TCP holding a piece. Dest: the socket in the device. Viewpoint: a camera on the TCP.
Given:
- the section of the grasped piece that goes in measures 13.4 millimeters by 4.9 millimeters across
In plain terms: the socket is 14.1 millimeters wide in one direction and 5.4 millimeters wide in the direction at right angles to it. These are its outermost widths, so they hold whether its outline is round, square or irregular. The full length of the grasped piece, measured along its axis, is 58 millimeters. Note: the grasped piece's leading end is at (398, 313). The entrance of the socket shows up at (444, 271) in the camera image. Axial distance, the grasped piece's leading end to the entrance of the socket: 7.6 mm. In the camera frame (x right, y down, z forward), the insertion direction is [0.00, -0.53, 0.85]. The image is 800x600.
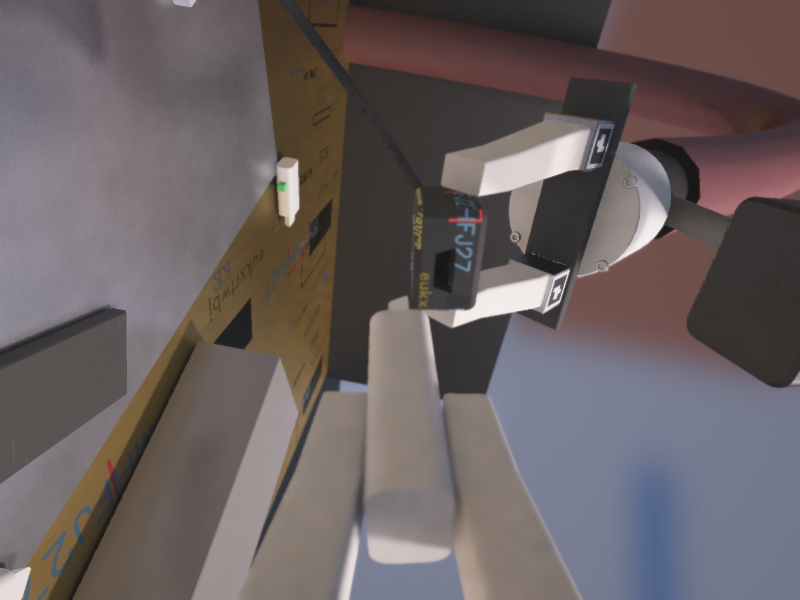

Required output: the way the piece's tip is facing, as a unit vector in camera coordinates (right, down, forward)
[-0.03, -0.56, 0.83]

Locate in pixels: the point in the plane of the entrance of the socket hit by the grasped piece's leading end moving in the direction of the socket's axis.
(398, 297)

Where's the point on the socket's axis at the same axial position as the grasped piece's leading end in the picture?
(446, 285)

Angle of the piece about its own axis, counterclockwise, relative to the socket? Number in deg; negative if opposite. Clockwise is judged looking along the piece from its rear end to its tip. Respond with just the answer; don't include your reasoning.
3

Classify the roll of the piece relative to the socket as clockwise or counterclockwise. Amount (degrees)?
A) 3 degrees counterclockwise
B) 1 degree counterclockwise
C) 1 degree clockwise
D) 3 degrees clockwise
A

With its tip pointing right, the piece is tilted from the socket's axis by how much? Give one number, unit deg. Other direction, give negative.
-1

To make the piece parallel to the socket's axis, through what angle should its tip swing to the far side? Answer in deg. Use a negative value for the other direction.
2

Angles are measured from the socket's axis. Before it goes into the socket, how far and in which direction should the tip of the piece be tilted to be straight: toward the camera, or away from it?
2° away from the camera

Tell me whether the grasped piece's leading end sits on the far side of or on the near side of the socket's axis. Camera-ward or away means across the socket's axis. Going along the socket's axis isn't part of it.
far side

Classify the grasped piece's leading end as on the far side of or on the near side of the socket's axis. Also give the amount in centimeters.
far side, 0.7 cm
